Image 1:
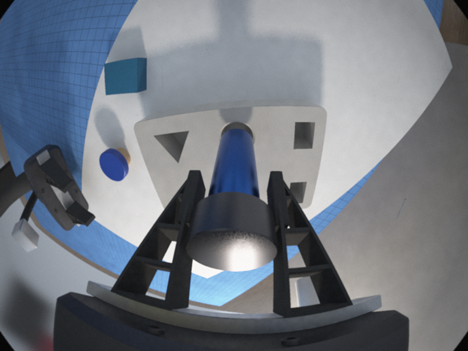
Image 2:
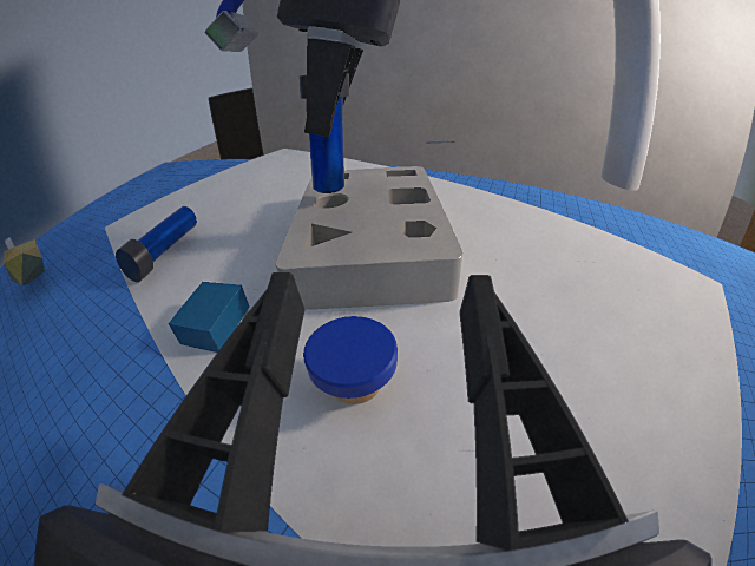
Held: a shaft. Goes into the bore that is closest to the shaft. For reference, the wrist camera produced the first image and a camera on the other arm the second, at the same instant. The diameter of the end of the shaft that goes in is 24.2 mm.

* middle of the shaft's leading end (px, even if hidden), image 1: (236, 142)
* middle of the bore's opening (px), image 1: (236, 138)
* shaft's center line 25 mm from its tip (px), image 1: (235, 161)
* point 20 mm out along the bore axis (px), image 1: (235, 149)
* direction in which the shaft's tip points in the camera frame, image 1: [0.03, -0.61, 0.79]
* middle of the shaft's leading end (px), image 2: (328, 188)
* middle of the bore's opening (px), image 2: (330, 200)
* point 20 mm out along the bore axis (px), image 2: (327, 175)
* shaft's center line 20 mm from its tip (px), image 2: (327, 163)
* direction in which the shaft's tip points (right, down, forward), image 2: [-0.01, 0.80, 0.60]
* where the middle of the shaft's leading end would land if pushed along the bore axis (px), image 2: (330, 200)
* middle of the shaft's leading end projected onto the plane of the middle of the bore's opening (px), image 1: (237, 137)

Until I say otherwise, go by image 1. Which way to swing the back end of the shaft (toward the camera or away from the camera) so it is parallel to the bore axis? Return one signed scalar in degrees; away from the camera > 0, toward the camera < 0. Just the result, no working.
-3

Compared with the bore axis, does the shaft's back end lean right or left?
right
